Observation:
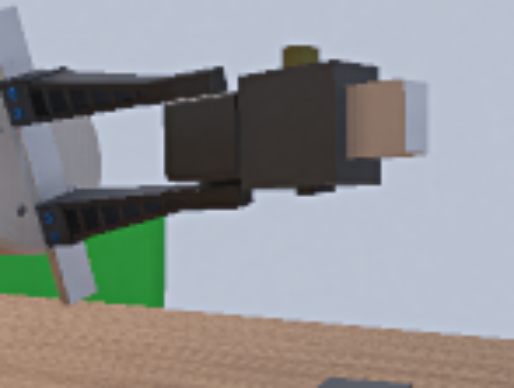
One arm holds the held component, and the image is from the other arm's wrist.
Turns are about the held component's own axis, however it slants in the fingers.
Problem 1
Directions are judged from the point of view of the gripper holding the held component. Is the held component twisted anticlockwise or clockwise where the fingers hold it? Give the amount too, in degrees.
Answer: anticlockwise, 18 degrees
